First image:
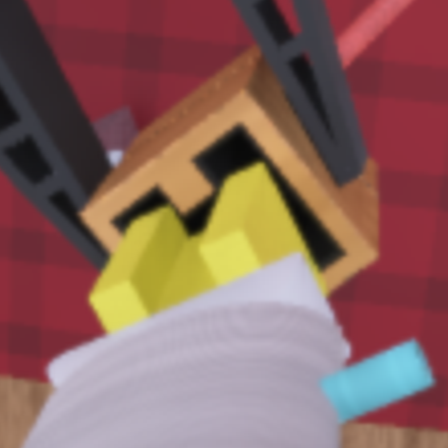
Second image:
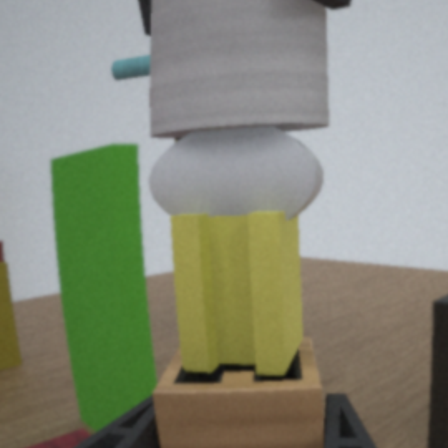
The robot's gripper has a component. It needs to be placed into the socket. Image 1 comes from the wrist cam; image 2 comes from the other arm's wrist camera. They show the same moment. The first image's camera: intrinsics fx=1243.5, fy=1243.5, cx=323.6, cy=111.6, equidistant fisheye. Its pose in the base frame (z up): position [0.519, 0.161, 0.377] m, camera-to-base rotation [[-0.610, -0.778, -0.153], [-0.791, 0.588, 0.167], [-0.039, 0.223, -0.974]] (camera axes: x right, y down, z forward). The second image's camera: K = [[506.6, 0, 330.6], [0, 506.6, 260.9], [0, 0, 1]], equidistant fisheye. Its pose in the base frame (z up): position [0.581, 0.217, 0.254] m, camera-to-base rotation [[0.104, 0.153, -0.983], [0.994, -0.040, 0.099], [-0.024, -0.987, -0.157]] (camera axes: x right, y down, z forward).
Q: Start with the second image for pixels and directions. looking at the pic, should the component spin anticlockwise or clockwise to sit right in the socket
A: anticlockwise
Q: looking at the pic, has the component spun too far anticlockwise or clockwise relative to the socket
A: clockwise
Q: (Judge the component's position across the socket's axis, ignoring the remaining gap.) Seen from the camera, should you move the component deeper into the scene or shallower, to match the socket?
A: Shallower
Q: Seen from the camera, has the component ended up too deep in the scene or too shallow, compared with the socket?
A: Too deep
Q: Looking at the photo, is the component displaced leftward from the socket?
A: No
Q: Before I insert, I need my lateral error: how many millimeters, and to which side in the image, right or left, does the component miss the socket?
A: 1 mm, right
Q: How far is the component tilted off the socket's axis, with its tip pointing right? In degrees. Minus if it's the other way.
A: 0
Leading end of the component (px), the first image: (230, 253)
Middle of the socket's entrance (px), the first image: (227, 237)
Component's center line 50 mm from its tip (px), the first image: (175, 426)
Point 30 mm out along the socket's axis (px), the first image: (197, 325)
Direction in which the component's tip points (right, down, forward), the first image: [0.04, -0.23, 0.97]
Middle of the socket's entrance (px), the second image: (241, 360)
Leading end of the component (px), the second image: (246, 356)
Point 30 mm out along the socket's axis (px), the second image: (232, 204)
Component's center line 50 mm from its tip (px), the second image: (235, 97)
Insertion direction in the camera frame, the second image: [0.02, 0.99, 0.15]
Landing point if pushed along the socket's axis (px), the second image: (246, 357)
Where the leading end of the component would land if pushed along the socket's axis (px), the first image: (230, 253)
